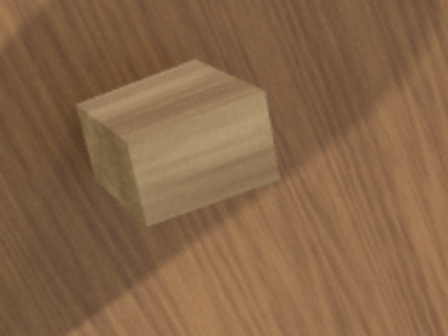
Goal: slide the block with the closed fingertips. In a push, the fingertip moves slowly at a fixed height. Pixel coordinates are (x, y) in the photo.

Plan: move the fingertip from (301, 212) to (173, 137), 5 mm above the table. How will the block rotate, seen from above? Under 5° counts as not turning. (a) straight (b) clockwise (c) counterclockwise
c
